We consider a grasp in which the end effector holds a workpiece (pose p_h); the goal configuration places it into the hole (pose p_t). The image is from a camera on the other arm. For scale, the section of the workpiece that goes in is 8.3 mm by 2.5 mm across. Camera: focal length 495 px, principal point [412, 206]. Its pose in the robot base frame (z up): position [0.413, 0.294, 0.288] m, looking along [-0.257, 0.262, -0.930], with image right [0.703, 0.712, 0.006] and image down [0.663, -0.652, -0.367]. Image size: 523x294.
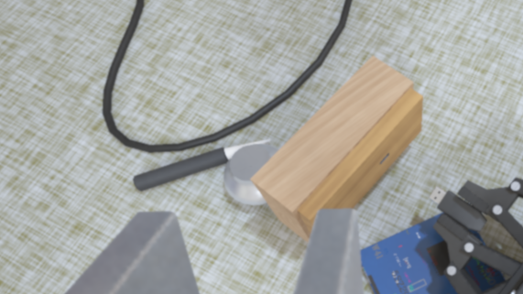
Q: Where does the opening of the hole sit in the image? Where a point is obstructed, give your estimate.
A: [384, 158]
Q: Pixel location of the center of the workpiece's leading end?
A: [432, 192]
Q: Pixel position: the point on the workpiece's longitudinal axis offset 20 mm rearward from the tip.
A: [462, 212]
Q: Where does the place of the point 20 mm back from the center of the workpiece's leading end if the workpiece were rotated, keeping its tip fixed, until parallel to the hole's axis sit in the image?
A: [462, 212]
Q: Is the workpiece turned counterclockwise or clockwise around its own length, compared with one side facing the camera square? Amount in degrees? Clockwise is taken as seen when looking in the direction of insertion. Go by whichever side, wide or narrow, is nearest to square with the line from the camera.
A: Can't tell exactly from this view: somewhere between 13° clockwise and 18° counterclockwise. A closer look or another angle would help.
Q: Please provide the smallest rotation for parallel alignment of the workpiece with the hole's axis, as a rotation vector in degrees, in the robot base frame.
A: [0, -1, -2]
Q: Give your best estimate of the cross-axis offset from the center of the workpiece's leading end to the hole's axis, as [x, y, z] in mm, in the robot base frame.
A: [0.0, -0.1, -0.9]
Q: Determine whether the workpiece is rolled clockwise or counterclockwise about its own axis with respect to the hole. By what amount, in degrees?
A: Can't tell exactly from this view: probably between 16° counterclockwise and 47° counterclockwise. A closer look or another angle would help.
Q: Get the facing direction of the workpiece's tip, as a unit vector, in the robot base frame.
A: [-0.99, -0.16, 0.02]
